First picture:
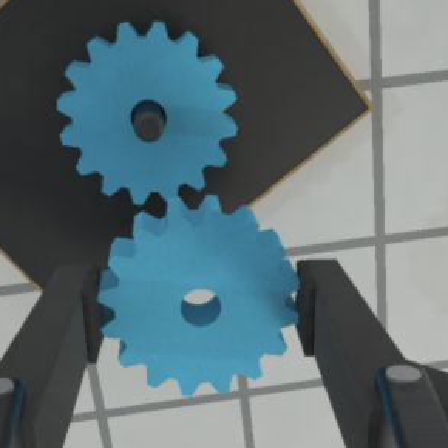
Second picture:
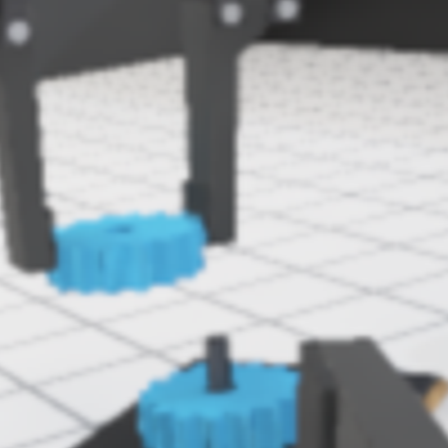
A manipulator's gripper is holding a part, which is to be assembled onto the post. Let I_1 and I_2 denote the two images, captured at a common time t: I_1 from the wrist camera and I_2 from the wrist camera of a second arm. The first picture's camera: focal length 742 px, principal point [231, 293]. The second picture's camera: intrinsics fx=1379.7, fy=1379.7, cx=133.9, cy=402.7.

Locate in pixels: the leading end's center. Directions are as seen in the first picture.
[198, 286]

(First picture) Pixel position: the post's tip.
[148, 128]

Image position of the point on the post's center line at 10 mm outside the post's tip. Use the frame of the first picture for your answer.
[149, 137]

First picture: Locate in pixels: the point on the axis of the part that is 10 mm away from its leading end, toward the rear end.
[200, 305]

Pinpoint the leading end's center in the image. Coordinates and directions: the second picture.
[125, 274]

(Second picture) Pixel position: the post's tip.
[216, 336]

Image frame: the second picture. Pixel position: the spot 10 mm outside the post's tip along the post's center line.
[212, 295]

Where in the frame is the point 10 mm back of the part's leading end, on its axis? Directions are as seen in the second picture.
[122, 235]

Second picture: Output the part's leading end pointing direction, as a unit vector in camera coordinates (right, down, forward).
[0.10, 0.94, 0.34]

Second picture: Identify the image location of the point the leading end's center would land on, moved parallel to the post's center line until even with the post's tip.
[130, 314]

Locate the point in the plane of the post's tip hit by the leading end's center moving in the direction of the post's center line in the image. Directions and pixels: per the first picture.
[194, 269]

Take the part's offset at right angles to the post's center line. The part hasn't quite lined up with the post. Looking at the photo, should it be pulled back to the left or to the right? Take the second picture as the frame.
It should be pulled back to the right.

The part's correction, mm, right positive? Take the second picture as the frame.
20.3 mm

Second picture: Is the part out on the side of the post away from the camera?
Yes
